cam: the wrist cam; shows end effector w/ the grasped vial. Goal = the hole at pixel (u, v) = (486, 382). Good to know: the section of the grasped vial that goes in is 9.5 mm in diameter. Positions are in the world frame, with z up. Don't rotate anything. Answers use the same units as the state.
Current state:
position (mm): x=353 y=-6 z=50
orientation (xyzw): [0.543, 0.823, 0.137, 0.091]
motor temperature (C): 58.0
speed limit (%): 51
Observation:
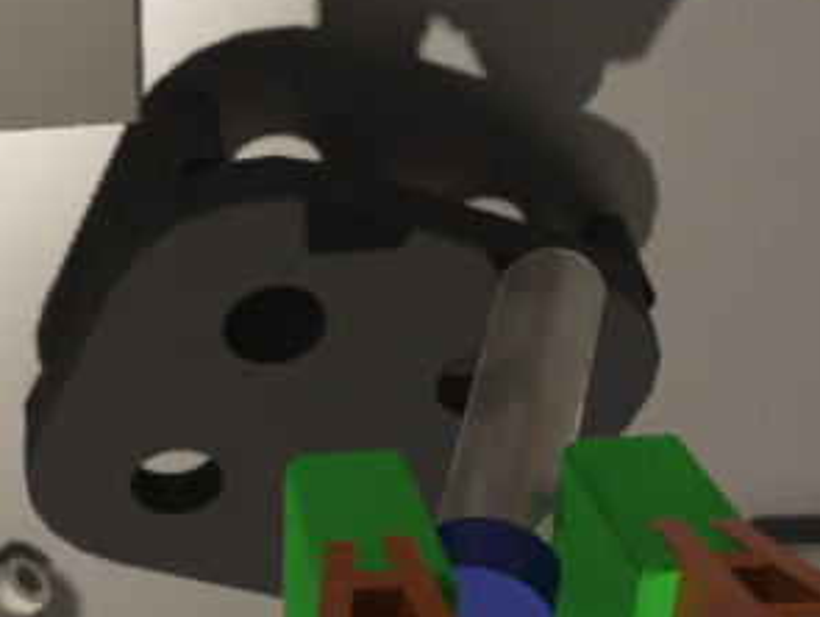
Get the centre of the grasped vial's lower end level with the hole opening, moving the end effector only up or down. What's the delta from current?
x=0 y=0 z=-3

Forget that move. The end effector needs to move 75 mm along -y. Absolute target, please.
x=353 y=-81 z=50
